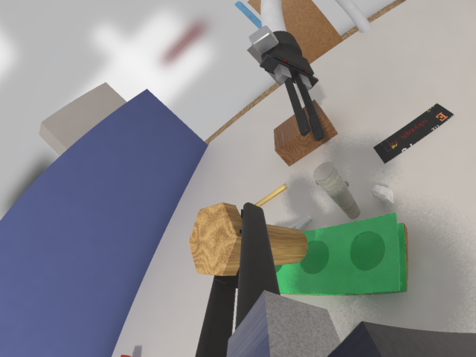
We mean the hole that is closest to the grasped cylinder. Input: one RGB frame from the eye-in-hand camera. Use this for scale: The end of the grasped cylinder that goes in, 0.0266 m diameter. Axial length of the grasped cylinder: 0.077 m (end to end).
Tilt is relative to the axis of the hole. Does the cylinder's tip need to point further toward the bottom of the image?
Yes
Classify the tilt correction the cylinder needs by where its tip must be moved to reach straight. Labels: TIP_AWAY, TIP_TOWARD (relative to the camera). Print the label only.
TIP_TOWARD
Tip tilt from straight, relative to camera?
7.2° away from the camera.
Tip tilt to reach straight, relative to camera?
7.2° toward the camera.
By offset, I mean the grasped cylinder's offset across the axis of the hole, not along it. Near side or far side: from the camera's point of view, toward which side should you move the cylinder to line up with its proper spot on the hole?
Near side
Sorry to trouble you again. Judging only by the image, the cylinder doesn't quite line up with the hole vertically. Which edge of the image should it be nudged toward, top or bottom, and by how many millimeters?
Bottom, 2.8 mm
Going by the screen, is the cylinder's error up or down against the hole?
The error is up on the screen.
